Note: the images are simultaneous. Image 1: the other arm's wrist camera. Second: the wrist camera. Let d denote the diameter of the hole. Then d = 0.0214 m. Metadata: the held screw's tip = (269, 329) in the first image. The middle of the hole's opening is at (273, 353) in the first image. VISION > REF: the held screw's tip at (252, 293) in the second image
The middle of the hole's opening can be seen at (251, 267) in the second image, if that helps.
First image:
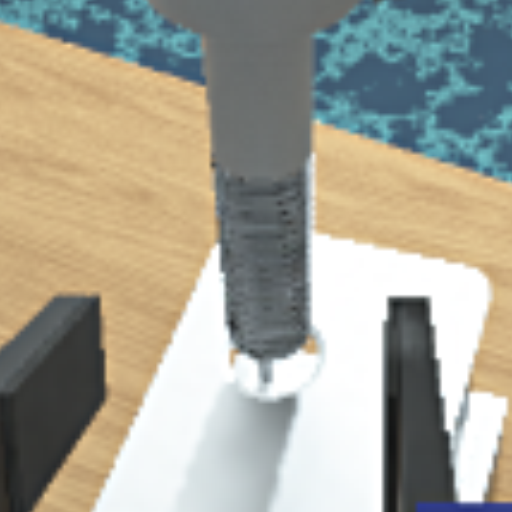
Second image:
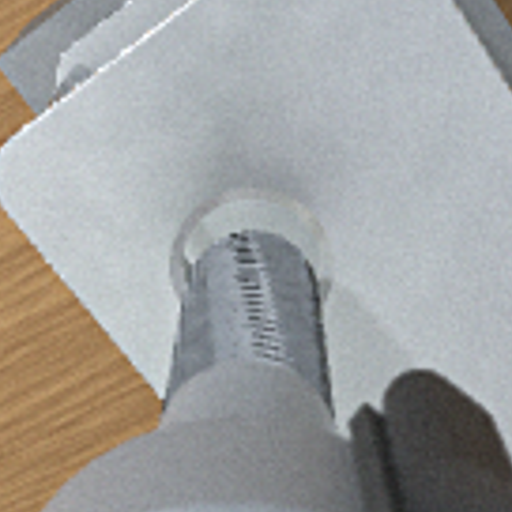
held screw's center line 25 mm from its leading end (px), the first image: (266, 259)
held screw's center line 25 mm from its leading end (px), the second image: (250, 347)
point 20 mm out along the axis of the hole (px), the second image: (249, 316)
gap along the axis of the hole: 10.8 mm
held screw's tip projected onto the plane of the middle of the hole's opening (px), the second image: (253, 268)
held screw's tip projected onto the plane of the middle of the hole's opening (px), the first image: (273, 354)

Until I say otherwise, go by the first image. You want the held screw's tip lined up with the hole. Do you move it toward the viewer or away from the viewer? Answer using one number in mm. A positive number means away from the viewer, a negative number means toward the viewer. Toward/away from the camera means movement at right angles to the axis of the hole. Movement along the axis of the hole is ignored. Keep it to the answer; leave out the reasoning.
+0.3

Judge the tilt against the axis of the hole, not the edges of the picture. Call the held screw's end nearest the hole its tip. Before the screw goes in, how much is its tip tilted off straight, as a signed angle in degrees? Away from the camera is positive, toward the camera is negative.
-2°

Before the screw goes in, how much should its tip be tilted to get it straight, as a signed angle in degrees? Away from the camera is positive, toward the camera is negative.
+2°

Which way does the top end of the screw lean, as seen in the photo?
Right

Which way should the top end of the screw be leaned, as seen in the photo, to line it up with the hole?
Left

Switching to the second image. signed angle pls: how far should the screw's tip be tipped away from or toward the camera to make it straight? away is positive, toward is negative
-5°

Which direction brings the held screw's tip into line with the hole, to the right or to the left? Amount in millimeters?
0.3 mm left

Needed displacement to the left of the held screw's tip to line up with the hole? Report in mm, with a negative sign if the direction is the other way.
+0.3
